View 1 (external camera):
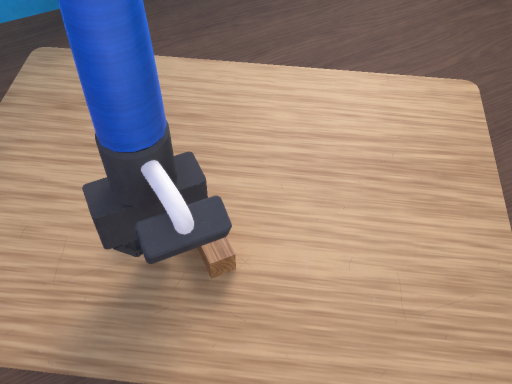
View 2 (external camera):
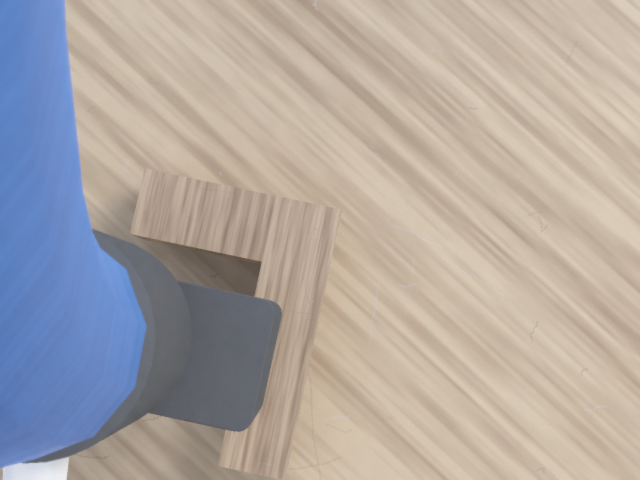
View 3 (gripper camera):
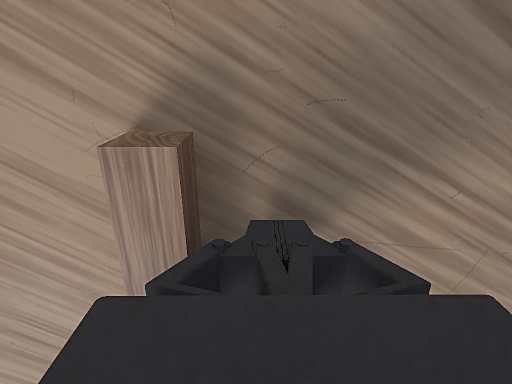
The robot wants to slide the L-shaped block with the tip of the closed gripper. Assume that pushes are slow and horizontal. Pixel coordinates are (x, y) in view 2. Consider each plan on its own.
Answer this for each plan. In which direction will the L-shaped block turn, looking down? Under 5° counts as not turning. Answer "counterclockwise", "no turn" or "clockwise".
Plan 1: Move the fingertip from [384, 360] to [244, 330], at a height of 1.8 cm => clockwise
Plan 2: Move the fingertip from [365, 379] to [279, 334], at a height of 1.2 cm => clockwise
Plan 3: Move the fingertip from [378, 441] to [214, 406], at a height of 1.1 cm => clockwise
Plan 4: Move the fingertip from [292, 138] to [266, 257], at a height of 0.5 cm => no turn
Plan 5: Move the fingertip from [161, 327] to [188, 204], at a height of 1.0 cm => clockwise
